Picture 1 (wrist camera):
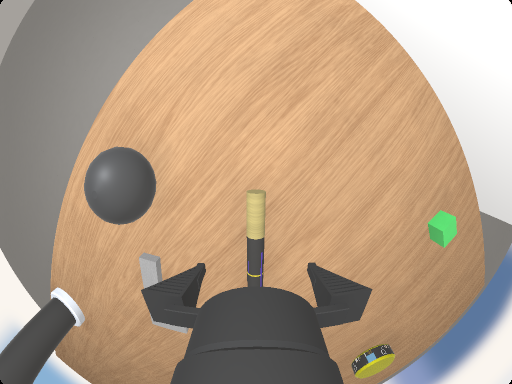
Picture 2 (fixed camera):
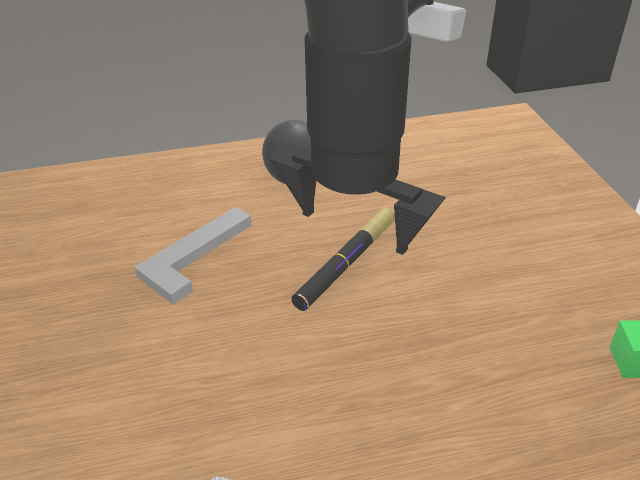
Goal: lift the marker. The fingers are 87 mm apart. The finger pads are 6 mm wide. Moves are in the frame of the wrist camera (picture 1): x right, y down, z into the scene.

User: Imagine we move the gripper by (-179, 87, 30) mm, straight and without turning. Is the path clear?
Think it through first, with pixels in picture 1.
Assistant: Path of the gripper's tip: (256, 268) to (120, 306)
Height above the table: 30 mm to 20 mm
Nothing is in the way.
Answer: Yes

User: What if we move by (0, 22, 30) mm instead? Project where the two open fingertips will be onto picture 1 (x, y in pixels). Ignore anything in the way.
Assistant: (214, 276) and (298, 276)

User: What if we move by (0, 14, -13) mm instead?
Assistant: (203, 288) and (310, 288)
